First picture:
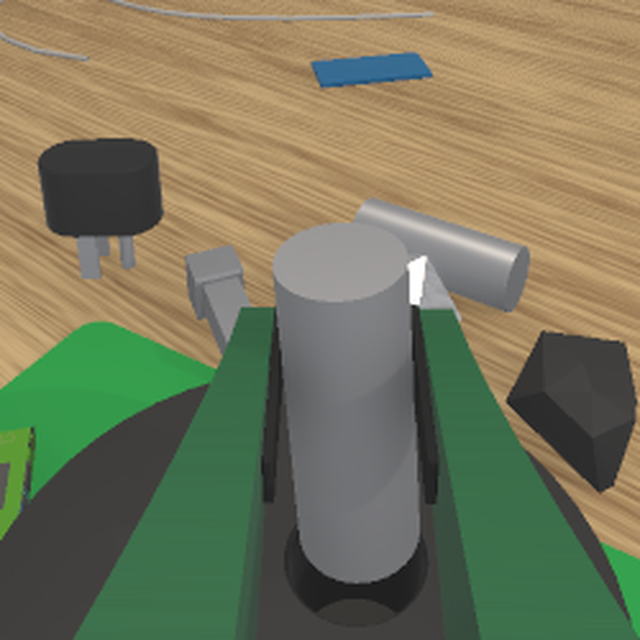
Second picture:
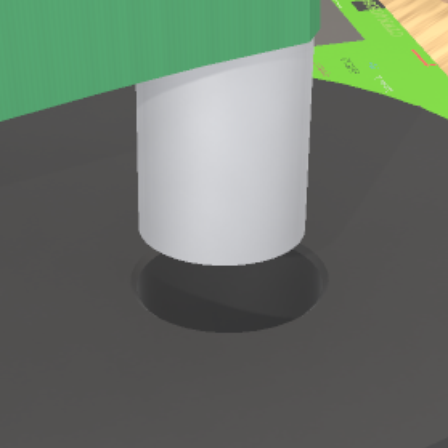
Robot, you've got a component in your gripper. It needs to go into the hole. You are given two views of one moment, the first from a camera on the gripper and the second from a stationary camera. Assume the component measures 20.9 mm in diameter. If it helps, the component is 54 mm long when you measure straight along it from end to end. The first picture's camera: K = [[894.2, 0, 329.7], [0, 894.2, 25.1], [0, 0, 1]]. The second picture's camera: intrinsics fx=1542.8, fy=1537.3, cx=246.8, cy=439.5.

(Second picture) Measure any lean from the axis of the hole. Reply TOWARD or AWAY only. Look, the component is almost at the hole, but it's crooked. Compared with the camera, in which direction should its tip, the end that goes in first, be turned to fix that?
AWAY
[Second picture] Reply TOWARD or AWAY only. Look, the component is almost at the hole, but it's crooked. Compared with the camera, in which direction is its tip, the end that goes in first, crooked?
TOWARD
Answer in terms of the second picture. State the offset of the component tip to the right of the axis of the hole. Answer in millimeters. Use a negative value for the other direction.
-0.9
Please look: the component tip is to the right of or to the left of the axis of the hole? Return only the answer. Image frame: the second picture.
left
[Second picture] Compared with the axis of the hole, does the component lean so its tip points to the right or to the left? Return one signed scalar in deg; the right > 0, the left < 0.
-2
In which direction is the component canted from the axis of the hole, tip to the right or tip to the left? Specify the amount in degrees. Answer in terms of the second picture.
left, 2°
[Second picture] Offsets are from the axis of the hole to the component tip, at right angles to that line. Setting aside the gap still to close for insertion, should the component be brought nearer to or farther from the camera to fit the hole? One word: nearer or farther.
farther
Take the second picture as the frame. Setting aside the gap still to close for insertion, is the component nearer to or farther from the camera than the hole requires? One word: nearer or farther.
nearer
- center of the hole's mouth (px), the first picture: [355, 556]
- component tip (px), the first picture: [359, 527]
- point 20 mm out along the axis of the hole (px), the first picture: [355, 471]
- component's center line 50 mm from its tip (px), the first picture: [341, 283]
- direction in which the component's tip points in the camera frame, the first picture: [0.06, 0.94, 0.33]
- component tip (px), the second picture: [221, 226]
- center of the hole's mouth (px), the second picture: [229, 277]
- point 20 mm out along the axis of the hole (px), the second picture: [227, 137]
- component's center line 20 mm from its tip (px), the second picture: [224, 74]
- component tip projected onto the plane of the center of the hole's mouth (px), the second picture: [222, 280]
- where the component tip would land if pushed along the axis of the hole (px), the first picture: [359, 560]
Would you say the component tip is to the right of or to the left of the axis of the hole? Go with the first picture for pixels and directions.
right
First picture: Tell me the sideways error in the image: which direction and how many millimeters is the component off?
Right, 0.6 mm
